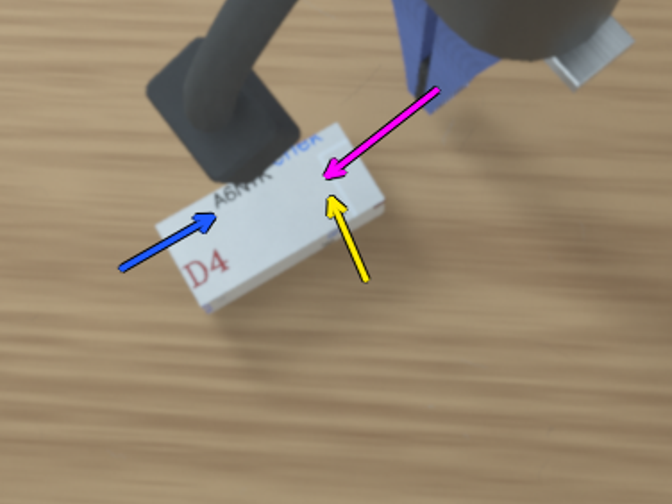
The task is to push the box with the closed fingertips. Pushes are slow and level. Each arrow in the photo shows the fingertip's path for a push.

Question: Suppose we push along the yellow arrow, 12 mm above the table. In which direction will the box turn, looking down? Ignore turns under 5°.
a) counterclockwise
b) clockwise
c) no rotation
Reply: a

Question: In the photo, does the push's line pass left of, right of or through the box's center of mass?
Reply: Right of it

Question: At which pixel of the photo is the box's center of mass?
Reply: (272, 218)

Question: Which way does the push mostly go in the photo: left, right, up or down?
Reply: up
